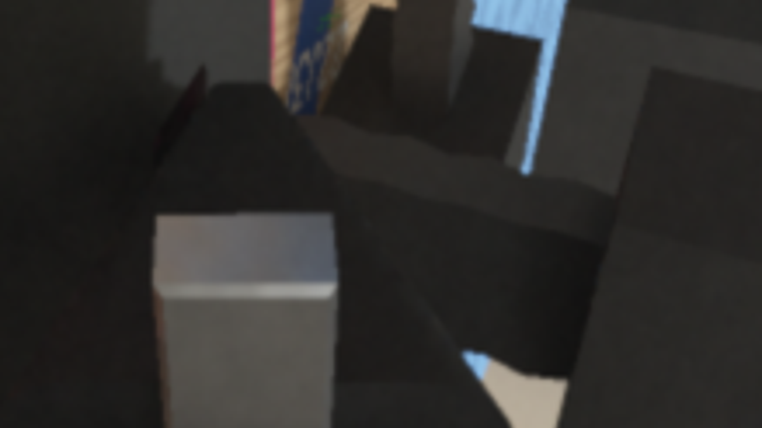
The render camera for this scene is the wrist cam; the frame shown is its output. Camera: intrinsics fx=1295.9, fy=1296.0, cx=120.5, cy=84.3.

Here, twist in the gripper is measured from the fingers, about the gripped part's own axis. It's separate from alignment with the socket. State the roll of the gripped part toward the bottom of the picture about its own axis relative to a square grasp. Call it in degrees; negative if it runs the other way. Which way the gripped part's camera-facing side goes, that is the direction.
-14

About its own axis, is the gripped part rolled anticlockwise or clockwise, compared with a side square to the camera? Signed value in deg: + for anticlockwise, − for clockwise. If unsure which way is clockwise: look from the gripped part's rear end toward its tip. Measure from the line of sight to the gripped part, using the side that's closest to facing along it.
33

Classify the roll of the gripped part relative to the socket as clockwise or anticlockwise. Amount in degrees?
14° clockwise

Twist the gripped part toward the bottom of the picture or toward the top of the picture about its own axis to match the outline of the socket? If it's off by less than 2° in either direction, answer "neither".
Down

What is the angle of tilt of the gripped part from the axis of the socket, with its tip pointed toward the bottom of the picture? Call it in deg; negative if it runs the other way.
-1

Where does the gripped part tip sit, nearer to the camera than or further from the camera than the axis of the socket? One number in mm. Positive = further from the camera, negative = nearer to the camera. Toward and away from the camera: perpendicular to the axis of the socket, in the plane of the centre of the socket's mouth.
-5

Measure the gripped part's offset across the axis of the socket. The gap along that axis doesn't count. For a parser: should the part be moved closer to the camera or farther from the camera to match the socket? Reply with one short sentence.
It should be moved farther from the camera.

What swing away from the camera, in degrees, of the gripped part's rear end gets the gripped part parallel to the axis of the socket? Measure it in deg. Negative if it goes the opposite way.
-1
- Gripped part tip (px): (172, 169)
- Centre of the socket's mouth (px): (182, 147)
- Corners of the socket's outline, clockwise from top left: (205, 57), (209, 153), (159, 238), (152, 141)
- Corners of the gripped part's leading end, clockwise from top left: (196, 102), (188, 189), (148, 238), (155, 147)
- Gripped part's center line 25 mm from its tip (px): (379, 228)
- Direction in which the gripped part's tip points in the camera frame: [-0.90, -0.24, 0.35]
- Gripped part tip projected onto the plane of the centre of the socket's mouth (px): (163, 167)
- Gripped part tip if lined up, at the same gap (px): (192, 150)
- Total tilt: 1°
